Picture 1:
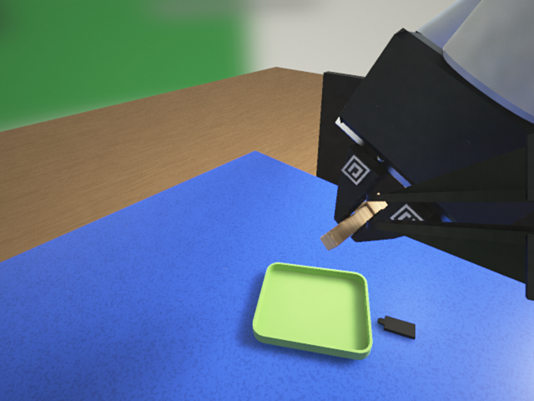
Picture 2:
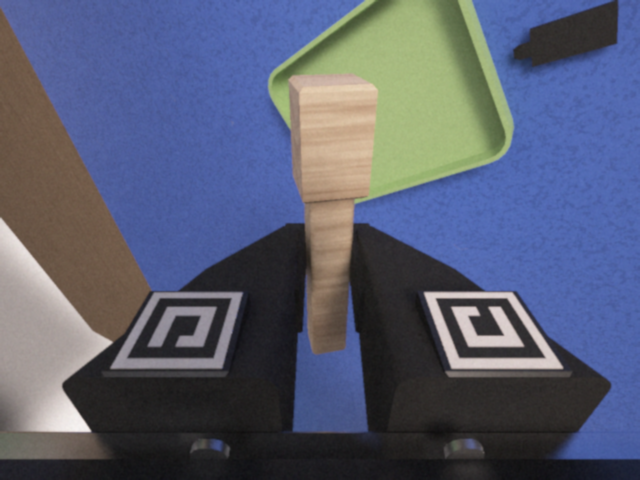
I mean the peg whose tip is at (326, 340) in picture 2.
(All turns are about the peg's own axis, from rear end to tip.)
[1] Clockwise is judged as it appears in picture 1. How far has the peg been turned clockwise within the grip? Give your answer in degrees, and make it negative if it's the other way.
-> +12
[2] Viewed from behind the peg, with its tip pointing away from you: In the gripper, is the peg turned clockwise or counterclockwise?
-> counterclockwise
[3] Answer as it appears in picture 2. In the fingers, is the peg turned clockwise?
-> no
